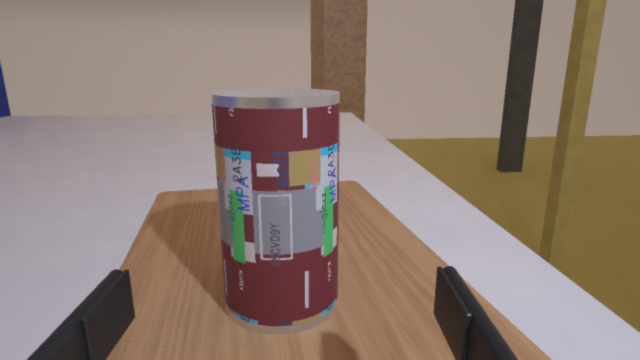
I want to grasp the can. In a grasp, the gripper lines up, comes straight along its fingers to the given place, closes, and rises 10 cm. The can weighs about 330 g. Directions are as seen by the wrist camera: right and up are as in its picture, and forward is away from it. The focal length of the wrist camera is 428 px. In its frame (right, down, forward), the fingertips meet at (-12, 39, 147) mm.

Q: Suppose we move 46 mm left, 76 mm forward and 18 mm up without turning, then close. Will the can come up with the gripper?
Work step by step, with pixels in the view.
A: Open fingertips: (108, 219) and (308, 217)
Their height above the table: 58 mm
Way in: a finger hits the can at (308, 209).
Answer: No

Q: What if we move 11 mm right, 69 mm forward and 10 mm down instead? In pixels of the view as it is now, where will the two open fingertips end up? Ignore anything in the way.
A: (213, 276) and (419, 274)

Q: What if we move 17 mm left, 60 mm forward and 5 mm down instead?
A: (151, 270) and (366, 268)

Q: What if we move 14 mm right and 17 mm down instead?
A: (173, 343) and (475, 339)
